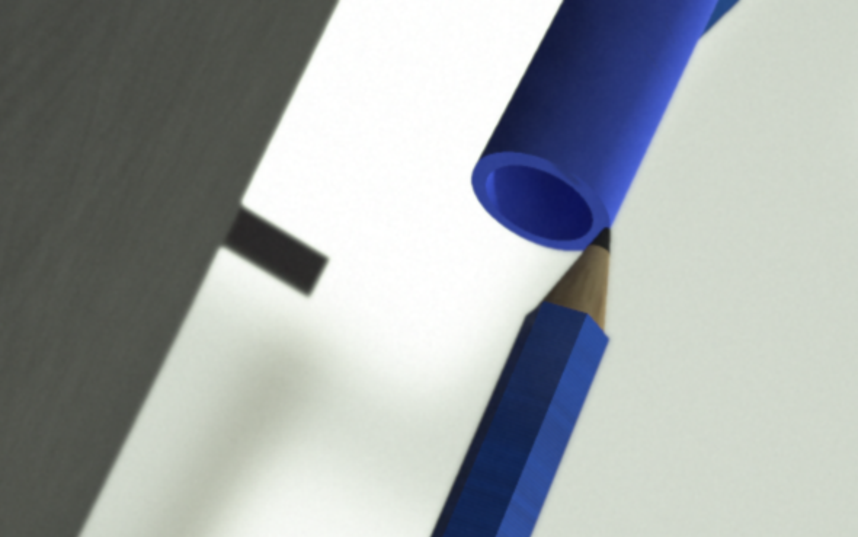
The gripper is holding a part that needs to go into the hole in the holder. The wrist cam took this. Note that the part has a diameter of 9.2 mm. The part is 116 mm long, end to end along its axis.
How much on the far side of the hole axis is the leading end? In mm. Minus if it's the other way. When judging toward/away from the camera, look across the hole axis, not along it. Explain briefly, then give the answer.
Leading end at [607, 229], hole at [538, 204]
Gap along the axis ≈ 1.5 mm
Pushed straight in, it lands at [612, 218]
Its miss has a component of 18.8 px nearer to the camera
Scale that way ≈ 5.11 px/mm
Offset = 18.8 / 5.11 = 3.7 mm
=> -3.7

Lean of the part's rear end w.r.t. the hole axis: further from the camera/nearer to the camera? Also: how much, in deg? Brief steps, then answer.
Leading end at [607, 229]
30 mm back along its center line: [503, 479]
If it were straight, that would be at [493, 473]
The difference has a component of 1.1 px further from the camera
At about 3.3 px/mm, that's 1.1 / 3.3 = 0.3 mm
Its rear end leans asin(0.3 / 30) = 1° that way, so its leading end points nearer to the camera
=> 1° further

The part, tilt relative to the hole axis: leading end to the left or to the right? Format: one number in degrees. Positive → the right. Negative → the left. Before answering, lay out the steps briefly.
Leading end at [607, 229]
30 mm back along its center line: [503, 479]
If it were straight, that would be at [493, 473]
The difference has a component of 12.1 px to the right
At about 10.31 px/mm, that's 12.1 / 10.31 = 1.2 mm
Its rear end leans asin(1.2 / 30) = 2° that way, so its leading end points to the left
=> -2
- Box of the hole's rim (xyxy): [486, 165, 592, 240]
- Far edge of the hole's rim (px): [527, 231]
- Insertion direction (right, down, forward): [0.43, -0.85, 0.32]
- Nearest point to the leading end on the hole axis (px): [533, 215]
